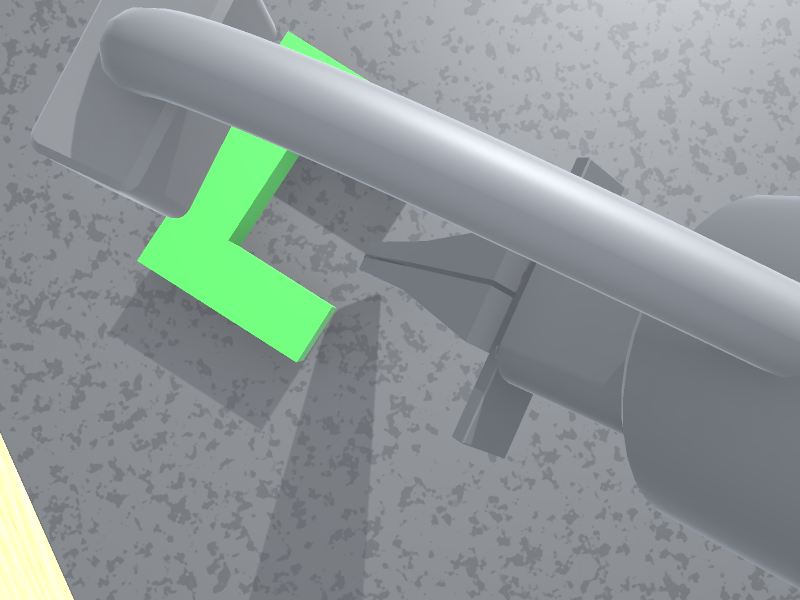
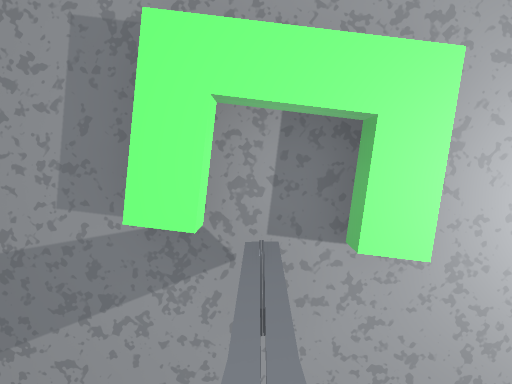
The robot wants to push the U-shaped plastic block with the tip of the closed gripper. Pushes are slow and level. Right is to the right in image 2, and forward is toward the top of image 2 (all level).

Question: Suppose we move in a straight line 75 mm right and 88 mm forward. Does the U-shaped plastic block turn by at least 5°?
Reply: Yes.

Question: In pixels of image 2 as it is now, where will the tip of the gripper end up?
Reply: (455, 31)
